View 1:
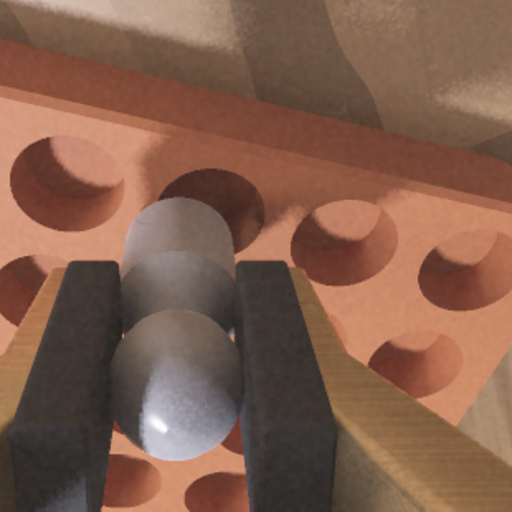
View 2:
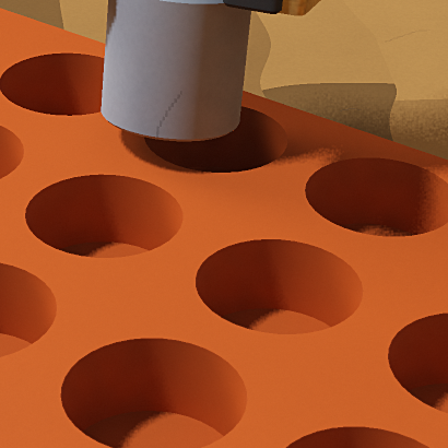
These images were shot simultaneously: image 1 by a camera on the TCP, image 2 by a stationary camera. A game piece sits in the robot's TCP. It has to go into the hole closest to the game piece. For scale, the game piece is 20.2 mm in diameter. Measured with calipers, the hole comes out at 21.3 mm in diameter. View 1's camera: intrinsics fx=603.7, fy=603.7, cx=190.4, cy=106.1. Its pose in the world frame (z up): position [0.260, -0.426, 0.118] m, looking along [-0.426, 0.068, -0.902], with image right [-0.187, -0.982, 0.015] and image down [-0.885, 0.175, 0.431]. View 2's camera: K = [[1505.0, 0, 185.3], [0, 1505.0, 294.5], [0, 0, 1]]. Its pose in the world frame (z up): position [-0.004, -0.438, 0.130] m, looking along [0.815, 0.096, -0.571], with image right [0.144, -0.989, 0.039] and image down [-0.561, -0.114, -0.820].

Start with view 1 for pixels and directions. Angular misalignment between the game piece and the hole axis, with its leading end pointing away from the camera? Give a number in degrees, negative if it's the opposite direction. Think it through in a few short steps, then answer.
If it were straight, the game piece would be seen about 38° from end-on
It's seen about 29° from end-on
Its back end leans 38 - 29 = 9° closer to the camera, so its leading end points farther from the camera
Answer: +9

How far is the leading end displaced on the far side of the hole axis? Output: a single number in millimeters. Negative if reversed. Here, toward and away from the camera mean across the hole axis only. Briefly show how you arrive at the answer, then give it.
View 1: leading end at [179, 245], hole at [209, 216]
View 2: leading end at [170, 117], hole at [215, 136]
Let g be the gap along the axis, d the offset away from view 1's camera, and s the offset to the right in view 1
s ≈ -6.0 mm
In view 1 it looks 5.0 mm out along the axis: 0.59 g + 0.81 d + 0.04 s = 5.0
In view 2 it looks 2.3 mm out along the axis: 0.88 g - 0.46 d - 0.12 s = 2.3
Solving: g = 3.7 mm, d = 3.7 mm
Answer: +3.7

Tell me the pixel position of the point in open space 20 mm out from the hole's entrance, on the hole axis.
[215, 289]

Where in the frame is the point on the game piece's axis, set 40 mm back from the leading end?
[176, 404]

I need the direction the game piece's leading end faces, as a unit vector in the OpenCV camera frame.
[-0.01, -0.28, 0.96]

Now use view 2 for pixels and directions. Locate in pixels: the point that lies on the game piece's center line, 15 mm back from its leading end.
[178, 17]

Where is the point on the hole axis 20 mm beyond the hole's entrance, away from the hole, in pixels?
[223, 10]

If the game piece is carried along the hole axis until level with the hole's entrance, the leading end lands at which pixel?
[169, 140]

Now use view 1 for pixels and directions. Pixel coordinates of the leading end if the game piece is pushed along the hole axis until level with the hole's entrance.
[179, 233]
